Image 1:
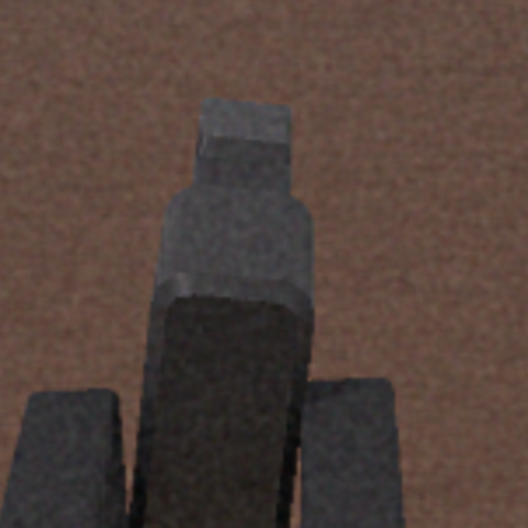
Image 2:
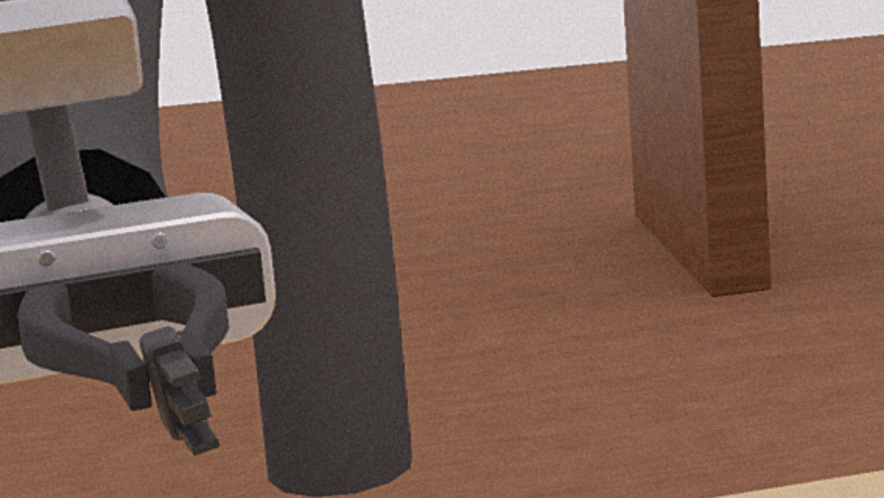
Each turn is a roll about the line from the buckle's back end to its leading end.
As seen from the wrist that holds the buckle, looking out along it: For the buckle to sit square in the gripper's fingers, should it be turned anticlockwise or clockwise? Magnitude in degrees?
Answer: anticlockwise, 9 deg
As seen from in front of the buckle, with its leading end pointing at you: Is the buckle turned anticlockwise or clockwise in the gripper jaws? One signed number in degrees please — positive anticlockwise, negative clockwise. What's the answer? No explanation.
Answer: 9
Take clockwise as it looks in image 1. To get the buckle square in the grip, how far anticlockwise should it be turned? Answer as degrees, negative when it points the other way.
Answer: 9
